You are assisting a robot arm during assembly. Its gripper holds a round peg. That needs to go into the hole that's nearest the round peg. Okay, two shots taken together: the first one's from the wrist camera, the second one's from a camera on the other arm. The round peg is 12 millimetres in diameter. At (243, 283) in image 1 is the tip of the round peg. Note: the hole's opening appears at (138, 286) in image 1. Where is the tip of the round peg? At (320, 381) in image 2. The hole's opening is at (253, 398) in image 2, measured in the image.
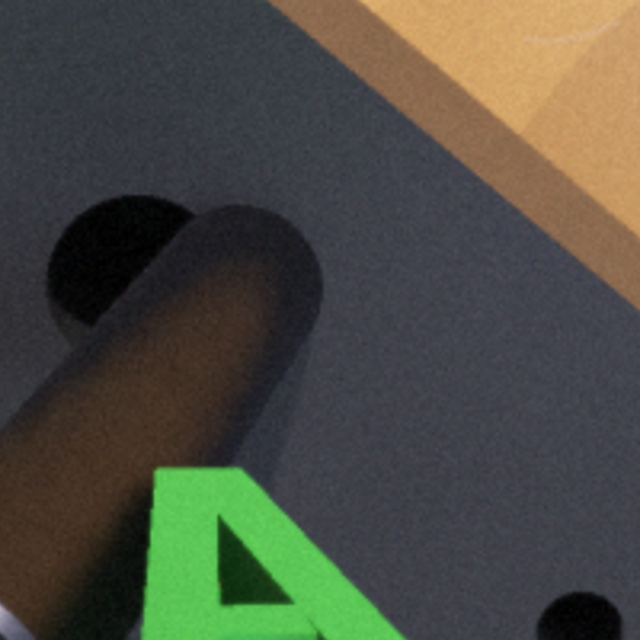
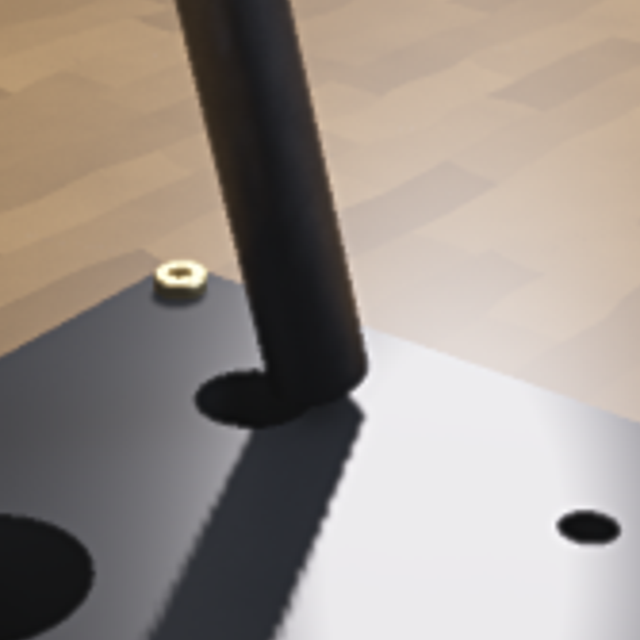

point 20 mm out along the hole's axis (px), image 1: (130, 362)
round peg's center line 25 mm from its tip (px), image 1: (169, 383)
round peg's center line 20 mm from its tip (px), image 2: (284, 227)
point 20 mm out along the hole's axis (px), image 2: (251, 240)
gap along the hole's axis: 2 mm
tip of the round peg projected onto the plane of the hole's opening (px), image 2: (320, 394)
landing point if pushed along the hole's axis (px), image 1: (243, 277)

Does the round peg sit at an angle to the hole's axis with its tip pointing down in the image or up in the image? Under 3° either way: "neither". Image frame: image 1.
neither

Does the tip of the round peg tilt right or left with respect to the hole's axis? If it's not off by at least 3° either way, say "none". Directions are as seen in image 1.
right

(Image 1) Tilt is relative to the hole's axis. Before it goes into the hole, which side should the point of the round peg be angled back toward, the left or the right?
It should be angled back toward the left.

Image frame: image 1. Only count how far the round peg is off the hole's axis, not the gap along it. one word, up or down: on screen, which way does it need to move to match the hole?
down

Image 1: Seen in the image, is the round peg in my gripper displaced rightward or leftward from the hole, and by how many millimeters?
Rightward, 8 mm

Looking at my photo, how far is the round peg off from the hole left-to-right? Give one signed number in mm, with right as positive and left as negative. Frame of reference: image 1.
+8 mm
